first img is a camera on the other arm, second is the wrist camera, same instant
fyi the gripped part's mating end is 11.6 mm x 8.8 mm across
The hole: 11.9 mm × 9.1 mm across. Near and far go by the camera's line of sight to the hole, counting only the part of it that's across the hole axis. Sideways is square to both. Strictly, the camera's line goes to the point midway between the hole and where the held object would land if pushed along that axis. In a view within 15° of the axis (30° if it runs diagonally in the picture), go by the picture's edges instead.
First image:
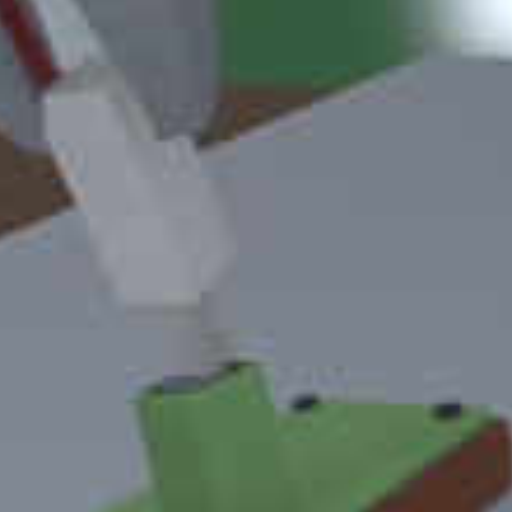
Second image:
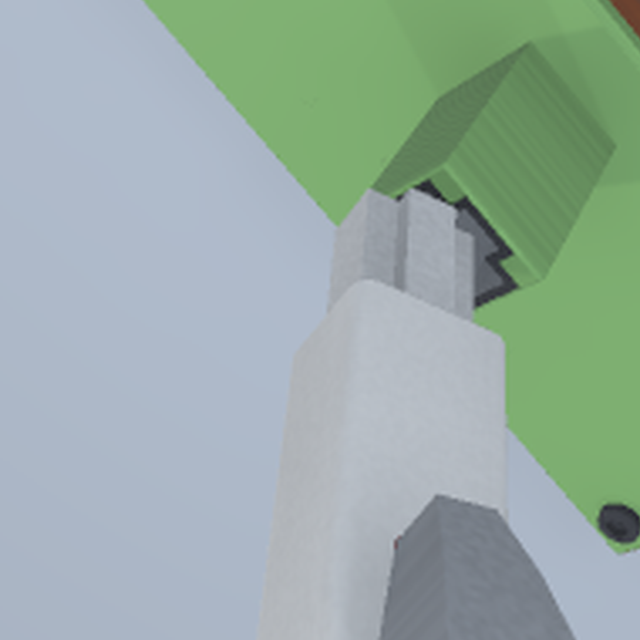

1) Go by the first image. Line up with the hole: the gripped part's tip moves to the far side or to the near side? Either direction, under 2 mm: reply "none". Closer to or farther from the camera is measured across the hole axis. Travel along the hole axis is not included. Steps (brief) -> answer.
The first image: tip at (213, 352), hole at (196, 377)
The second image: tip at (404, 231), hole at (442, 249)
Let g be the gap along the axis, d the offset away from the first image's camera, and s the offset to the right in the first image
s ≈ 3.5 mm
In the first image it looks 3.0 mm out along the axis: 0.97 g + 0.24 d = 3.0
In the second image it looks -4.1 mm across the axis (right is positive): -0.86 d - 0.52 s = -4.1
Solving: g = 2.4 mm, d = 2.7 mm
Answer: near side

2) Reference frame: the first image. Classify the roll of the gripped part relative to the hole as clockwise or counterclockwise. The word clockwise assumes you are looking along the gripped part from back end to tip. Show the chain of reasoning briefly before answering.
Across its tip, its midline runs from (191, 352) to (236, 353)
Matched to the hole, that would run from (195, 348) to (232, 357)
So it's rolled about 15° counterclockwise
Answer: counterclockwise

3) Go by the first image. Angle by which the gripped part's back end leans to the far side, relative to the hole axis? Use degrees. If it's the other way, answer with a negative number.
-20

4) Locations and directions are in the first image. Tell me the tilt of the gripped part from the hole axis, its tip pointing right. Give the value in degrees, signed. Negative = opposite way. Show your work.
Tip at (213, 352)
50 mm back along its center line: (95, 78)
If it were straight, that would be at (141, 50)
The difference has a component of 49.7 px left
At about 6.85 px/mm, that's 49.7 / 6.85 = 7.3 mm
Its back end leans asin(7.3 / 50) = 8° that way, so its tip points right
Answer: 8
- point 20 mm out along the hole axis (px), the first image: (167, 255)
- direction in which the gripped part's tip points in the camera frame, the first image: [0.25, 0.86, 0.44]
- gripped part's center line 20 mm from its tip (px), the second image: (395, 392)
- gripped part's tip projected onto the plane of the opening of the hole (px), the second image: (413, 217)
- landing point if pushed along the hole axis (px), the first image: (217, 367)
